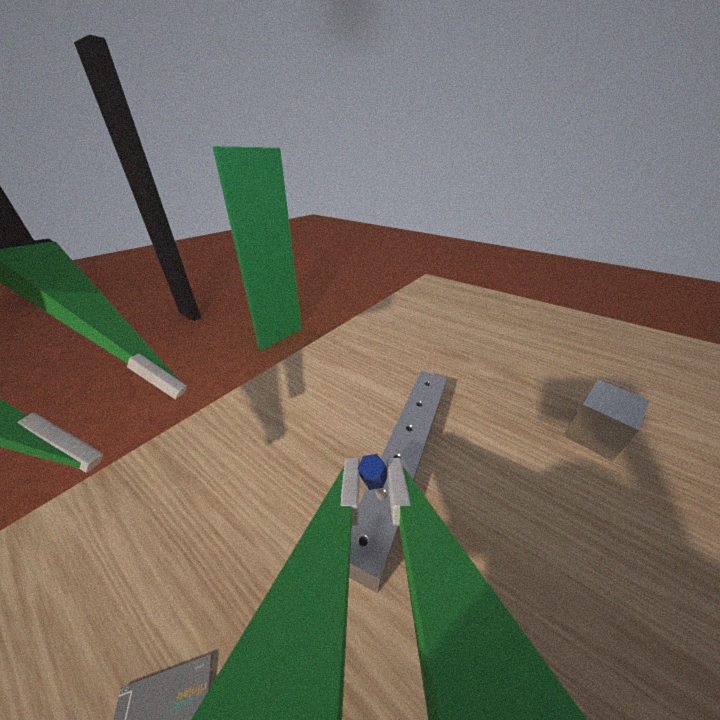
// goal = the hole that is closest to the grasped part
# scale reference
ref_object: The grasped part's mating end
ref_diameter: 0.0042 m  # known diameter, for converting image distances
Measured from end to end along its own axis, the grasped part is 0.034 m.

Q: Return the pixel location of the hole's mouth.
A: [382, 494]
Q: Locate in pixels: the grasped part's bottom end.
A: [381, 495]
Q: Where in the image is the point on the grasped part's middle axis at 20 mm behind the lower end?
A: [375, 479]
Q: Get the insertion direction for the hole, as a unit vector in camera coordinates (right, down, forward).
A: [-0.02, 0.81, 0.59]
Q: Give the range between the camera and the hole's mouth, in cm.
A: 17.2 cm
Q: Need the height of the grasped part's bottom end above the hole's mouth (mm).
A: 12.3
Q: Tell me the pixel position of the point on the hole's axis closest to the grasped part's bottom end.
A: [383, 481]
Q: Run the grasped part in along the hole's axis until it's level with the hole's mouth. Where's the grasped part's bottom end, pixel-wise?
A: [380, 508]
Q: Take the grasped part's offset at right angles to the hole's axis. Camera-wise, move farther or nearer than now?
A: Farther
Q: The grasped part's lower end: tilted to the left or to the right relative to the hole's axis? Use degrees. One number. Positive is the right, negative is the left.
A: 9
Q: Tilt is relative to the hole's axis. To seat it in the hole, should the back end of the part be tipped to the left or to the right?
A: right
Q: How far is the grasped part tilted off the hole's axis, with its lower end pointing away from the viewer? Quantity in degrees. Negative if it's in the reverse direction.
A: 11
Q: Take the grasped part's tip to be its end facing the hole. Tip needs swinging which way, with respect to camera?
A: Toward the camera.
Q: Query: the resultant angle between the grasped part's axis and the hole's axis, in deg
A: 15
